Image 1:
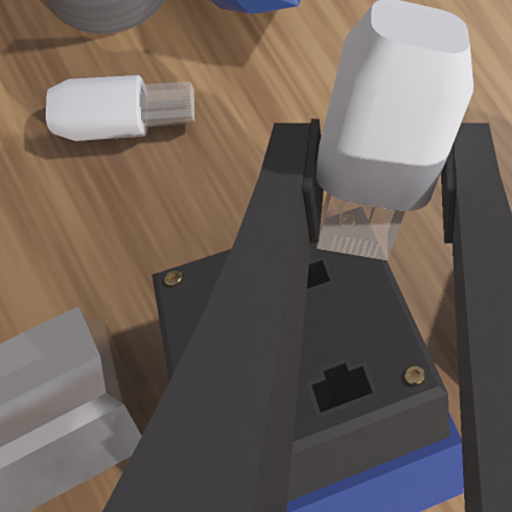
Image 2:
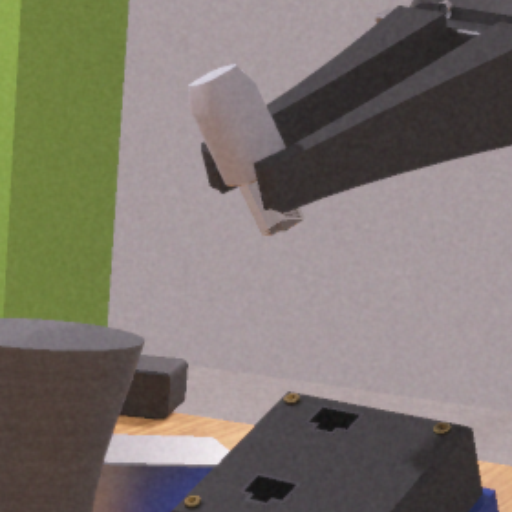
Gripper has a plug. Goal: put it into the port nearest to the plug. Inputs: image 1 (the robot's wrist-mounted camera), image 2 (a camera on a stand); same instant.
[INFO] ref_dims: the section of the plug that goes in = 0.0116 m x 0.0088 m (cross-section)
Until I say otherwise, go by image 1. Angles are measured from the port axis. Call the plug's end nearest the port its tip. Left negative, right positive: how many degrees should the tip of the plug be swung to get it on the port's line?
18°

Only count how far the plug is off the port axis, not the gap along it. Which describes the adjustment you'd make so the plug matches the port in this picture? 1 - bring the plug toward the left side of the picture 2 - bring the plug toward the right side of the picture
1

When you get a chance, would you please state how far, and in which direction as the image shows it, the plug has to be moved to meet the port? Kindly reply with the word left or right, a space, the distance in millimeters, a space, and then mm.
left 7.6 mm

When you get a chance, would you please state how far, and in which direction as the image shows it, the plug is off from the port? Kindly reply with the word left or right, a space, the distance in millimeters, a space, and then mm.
right 7.6 mm

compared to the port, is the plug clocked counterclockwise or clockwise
clockwise

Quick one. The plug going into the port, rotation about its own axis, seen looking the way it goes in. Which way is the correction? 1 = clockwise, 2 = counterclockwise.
2

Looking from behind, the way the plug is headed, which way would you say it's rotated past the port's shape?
Clockwise.

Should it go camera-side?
No.
